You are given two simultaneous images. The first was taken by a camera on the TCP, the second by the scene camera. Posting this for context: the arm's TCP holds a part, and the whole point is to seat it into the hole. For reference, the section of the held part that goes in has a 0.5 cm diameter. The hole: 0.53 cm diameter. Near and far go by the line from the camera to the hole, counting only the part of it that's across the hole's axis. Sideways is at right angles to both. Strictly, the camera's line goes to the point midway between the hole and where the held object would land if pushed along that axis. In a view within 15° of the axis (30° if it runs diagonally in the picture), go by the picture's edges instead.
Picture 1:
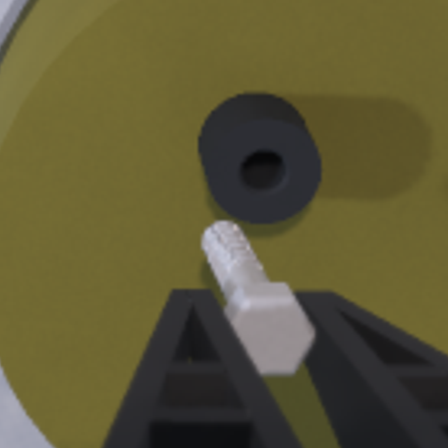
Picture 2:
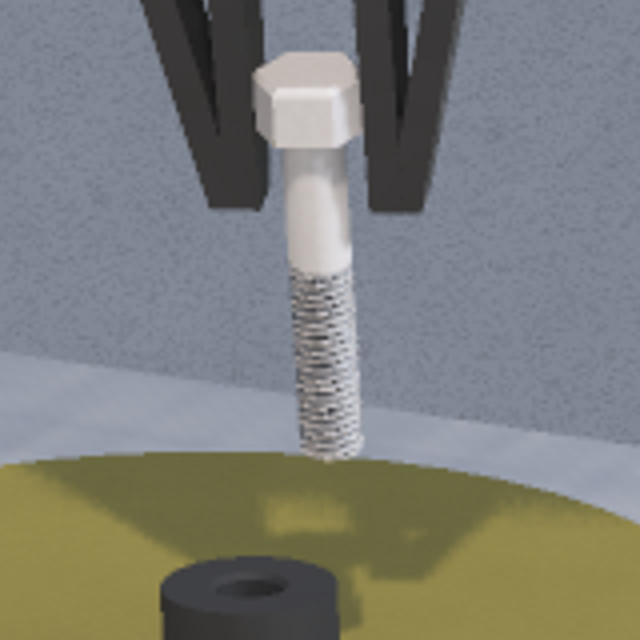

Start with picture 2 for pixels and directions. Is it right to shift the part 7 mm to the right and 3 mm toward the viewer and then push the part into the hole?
Not yet. That move goes the wrong way. Tilt the part's rear end 8.9° away from the viewer, pivoting on its tip. Move the part 7 mm to the left and 3 mm toward the viewer. Then guide it straight in.
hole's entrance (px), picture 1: (264, 172)
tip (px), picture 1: (223, 240)
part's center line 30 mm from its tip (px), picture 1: (267, 330)
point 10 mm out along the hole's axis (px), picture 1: (278, 207)
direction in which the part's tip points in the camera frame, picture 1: [0.02, -0.16, 0.99]
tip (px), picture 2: (331, 447)
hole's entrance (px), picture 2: (249, 584)
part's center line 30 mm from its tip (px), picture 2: (310, 96)
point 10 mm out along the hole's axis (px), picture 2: (245, 462)
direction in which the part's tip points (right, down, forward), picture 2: [0.11, 0.90, 0.42]
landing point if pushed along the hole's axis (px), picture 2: (335, 569)
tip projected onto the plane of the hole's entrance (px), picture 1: (212, 204)
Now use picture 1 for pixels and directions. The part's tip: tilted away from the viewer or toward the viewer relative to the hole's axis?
away
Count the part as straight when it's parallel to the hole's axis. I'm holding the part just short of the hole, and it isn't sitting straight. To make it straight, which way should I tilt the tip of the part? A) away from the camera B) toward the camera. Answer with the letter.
B
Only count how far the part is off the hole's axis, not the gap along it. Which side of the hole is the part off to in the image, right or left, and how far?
Left, 7 mm
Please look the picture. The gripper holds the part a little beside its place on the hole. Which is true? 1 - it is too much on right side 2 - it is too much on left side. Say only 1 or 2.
2
